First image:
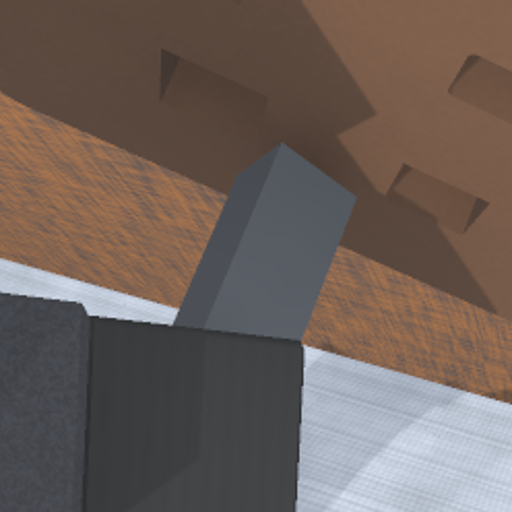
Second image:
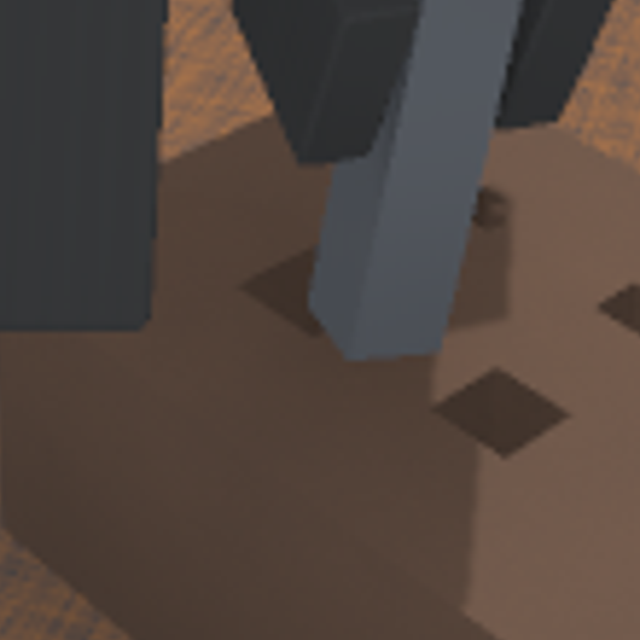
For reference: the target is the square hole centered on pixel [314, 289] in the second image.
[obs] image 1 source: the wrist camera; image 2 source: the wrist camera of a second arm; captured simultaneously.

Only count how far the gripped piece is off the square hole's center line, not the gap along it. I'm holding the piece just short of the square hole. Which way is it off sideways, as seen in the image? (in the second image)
Right.
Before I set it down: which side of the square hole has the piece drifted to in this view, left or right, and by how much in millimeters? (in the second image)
Right, 6.6 millimeters
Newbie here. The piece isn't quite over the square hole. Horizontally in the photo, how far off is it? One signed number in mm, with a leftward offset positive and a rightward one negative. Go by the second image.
-6.6 mm
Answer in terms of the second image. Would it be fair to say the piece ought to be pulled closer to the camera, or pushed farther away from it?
pushed
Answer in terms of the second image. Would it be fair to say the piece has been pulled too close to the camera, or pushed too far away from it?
pulled
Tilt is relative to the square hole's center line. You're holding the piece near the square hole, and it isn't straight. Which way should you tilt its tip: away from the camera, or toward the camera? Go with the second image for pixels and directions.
away
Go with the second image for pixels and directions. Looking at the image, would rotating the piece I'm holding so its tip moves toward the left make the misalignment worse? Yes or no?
Yes
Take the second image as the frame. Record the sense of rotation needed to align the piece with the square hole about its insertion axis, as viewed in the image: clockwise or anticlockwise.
anticlockwise
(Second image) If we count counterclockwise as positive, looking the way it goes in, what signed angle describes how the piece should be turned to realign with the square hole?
21°
